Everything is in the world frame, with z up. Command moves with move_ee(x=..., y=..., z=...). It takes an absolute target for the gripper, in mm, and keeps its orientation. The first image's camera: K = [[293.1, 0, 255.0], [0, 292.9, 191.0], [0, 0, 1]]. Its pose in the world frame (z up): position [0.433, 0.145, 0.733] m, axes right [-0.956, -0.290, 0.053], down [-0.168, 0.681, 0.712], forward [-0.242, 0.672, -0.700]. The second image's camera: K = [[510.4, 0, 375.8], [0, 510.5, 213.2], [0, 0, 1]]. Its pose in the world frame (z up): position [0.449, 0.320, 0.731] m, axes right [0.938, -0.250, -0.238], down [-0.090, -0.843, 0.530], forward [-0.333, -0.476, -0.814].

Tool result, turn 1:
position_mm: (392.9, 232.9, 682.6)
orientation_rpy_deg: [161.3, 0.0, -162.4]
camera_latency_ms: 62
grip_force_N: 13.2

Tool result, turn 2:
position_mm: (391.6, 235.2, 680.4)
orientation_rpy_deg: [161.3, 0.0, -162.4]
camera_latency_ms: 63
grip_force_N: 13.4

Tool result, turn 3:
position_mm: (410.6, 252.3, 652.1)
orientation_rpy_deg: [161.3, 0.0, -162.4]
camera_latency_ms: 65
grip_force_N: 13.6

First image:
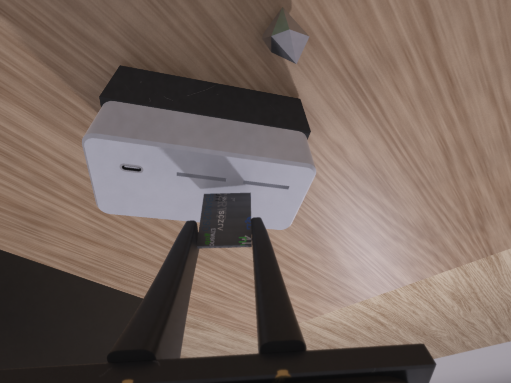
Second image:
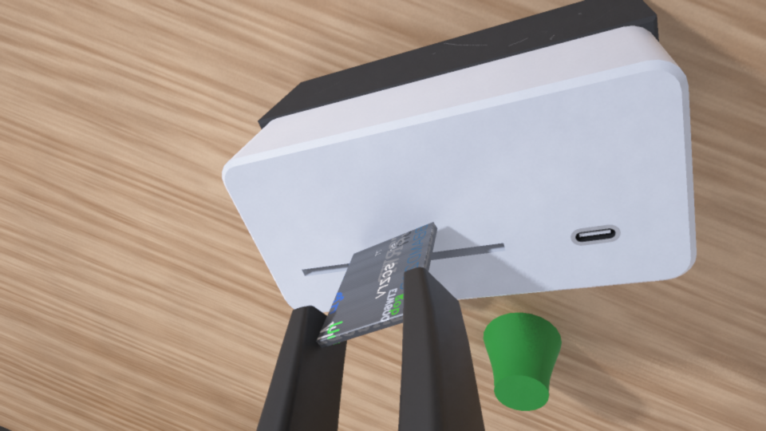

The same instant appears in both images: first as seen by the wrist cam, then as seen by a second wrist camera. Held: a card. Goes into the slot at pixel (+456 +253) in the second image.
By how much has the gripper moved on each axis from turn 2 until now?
(19.0, 17.1, -28.3)
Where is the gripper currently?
(410.6, 252.3, 652.1)
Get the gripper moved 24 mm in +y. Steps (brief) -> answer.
Now at (410.6, 252.3, 652.1)
Move by (0.0, 24.0, 0.0)
x: 410.6 + 0.0 = 410.6
y: 252.3 + 24.0 = 276.3
z: 652.1 + 0.0 = 652.1
Final answer: move_ee(x=410.6, y=276.3, z=652.1)
